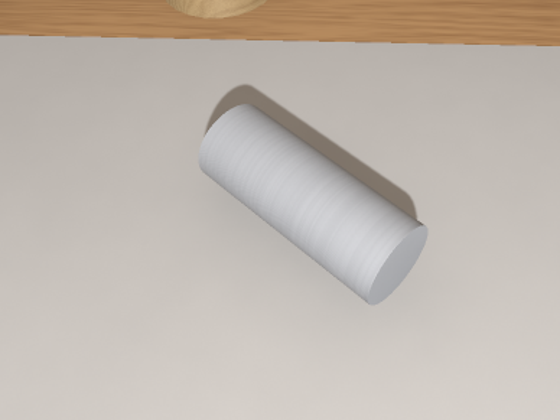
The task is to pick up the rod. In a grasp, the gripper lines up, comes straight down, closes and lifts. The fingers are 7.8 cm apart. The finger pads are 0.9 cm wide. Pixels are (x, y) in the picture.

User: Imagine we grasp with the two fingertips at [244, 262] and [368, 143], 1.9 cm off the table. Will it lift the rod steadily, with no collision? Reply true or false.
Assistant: true
